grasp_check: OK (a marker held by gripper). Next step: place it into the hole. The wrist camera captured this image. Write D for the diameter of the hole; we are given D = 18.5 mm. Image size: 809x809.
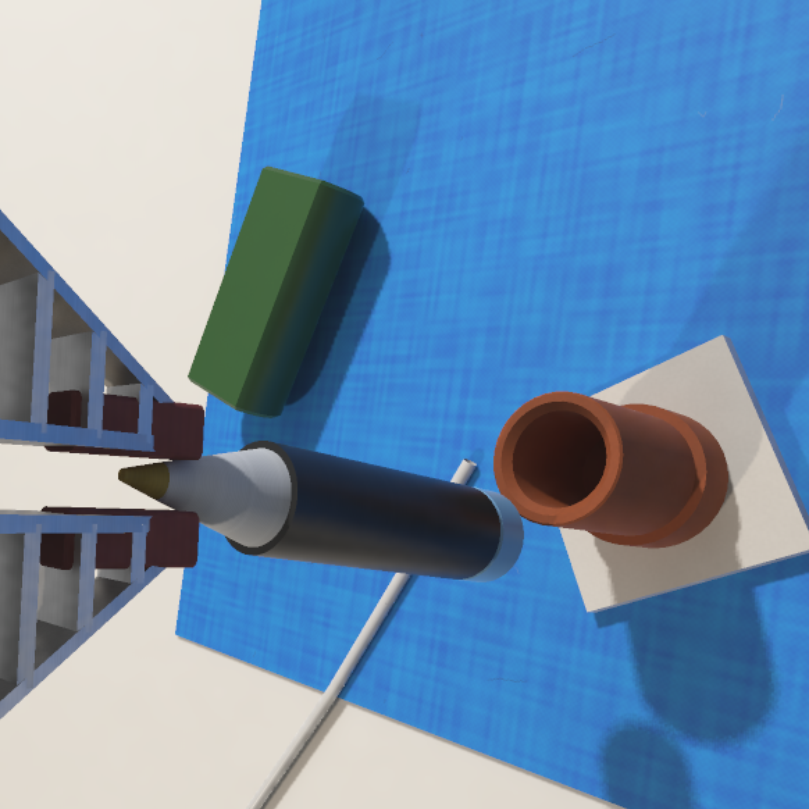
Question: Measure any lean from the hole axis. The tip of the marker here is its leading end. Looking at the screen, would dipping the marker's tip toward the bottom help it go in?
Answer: No
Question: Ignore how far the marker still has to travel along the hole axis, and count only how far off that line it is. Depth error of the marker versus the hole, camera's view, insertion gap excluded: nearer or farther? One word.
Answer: farther
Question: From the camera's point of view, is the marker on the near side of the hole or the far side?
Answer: The far side.
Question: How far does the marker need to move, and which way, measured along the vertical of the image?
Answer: 17 mm toward the top
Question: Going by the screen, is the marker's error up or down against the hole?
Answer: The error is down on the screen.
